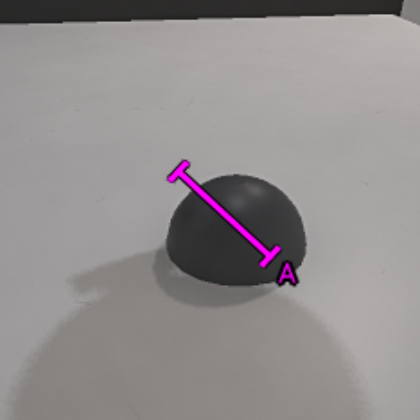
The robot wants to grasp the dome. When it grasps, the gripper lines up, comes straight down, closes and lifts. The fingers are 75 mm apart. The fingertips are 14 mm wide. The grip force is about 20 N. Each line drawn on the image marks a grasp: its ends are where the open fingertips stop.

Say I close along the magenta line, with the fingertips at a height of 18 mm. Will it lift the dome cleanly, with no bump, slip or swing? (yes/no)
no
